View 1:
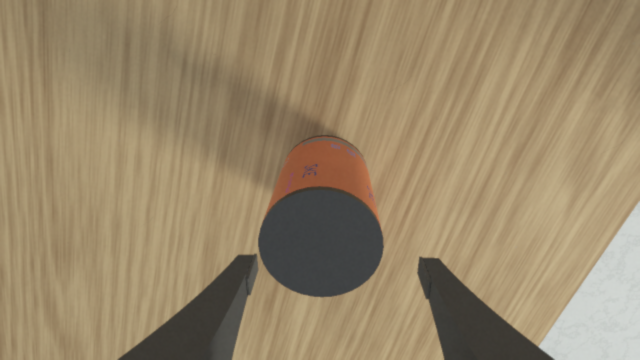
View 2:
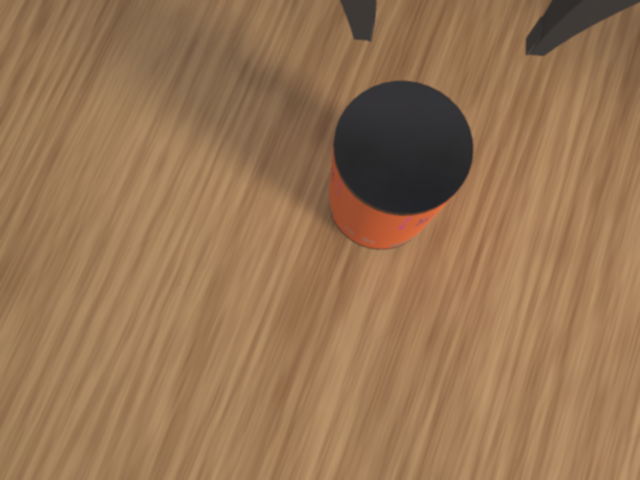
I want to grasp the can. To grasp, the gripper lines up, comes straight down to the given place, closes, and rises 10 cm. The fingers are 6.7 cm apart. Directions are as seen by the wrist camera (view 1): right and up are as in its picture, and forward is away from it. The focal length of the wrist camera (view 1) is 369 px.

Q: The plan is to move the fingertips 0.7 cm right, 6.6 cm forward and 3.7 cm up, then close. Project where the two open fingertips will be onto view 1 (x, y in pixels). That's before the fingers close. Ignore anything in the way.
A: (287, 176) and (400, 177)

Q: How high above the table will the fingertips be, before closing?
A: 9.0 cm

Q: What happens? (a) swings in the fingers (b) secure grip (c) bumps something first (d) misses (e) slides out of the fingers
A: e

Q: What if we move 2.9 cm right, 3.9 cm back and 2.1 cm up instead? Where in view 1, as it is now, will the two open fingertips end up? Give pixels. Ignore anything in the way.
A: (330, 223) and (546, 227)

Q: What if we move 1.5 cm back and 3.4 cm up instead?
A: (251, 180) and (428, 182)
